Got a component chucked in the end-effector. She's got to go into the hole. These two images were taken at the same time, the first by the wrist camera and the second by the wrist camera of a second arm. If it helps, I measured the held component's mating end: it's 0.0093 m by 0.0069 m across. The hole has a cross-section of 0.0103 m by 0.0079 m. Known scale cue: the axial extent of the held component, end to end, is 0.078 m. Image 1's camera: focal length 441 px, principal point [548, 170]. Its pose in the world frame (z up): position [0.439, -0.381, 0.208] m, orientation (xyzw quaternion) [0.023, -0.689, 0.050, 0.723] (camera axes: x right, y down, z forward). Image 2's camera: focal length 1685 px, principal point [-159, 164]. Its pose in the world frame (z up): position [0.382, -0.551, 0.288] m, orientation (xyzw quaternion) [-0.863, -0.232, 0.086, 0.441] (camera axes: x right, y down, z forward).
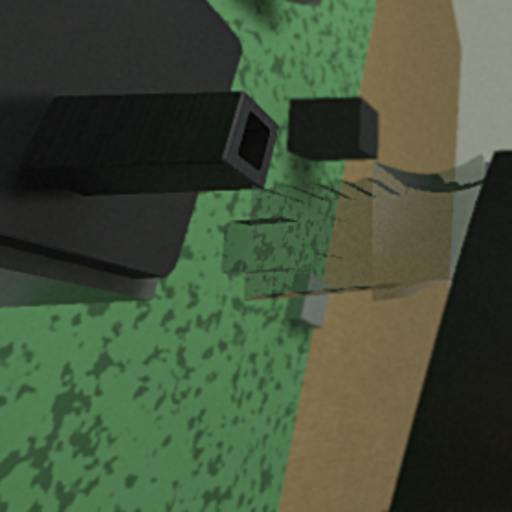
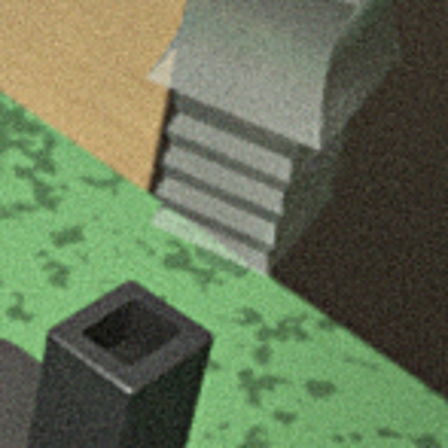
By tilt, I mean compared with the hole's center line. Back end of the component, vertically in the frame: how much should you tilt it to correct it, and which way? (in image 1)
2°, down

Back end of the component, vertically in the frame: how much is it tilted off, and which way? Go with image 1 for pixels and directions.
2°, up

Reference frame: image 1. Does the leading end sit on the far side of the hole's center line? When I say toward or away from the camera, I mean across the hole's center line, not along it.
No

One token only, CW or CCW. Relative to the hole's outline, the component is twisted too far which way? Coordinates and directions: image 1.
CCW

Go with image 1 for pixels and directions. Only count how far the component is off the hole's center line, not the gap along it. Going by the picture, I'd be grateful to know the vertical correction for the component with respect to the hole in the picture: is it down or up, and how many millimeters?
Up, 20.6 mm
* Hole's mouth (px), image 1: [255, 141]
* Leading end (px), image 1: [234, 248]
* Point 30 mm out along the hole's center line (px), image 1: [404, 136]
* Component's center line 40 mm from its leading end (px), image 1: [451, 230]
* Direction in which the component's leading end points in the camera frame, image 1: [-1.00, 0.08, -0.06]
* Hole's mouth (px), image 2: [131, 331]
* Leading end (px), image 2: [233, 251]
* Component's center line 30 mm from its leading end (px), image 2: [277, 58]
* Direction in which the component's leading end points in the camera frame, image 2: [-0.03, 0.78, 0.62]
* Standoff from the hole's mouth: 0.3 mm
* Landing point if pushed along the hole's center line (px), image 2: [232, 253]
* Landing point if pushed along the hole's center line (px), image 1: [232, 248]
